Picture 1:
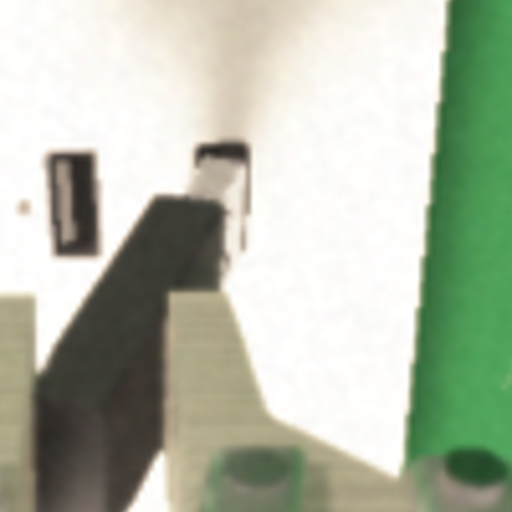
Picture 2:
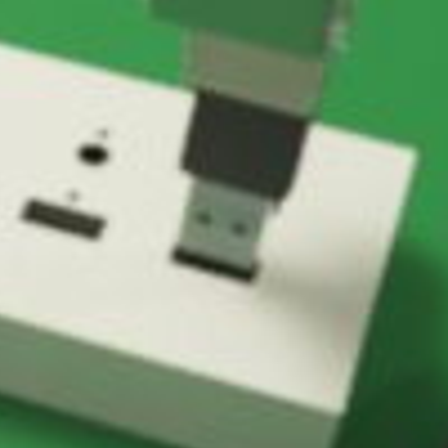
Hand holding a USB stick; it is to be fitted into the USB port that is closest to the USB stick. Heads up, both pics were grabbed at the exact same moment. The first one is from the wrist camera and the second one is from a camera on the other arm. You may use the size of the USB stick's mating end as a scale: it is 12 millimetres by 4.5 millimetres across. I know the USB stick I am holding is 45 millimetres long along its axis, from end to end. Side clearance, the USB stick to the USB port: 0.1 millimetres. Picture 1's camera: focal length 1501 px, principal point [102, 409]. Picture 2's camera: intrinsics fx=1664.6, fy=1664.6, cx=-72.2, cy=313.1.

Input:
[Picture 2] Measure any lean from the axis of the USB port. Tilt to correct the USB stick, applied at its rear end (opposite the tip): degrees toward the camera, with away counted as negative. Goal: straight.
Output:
20°
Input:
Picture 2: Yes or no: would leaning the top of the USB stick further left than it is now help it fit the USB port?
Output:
yes
